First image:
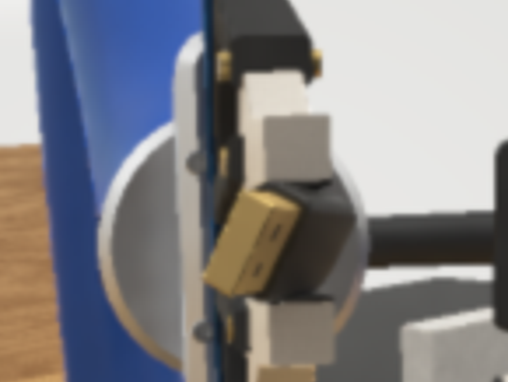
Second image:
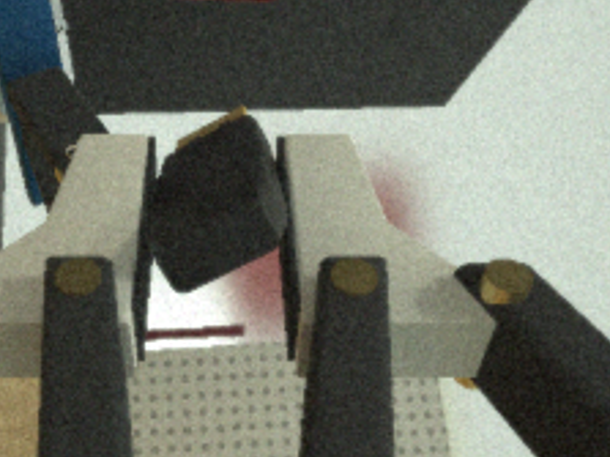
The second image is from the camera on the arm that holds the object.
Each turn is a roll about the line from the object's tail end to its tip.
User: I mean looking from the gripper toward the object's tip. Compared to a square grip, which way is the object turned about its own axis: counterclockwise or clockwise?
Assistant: counterclockwise
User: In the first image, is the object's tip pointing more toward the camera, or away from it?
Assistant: toward
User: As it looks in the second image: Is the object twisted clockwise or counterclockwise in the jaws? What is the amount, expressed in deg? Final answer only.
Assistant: 29 degrees counterclockwise
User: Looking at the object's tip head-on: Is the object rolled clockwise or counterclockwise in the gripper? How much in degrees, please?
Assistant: 29 degrees clockwise
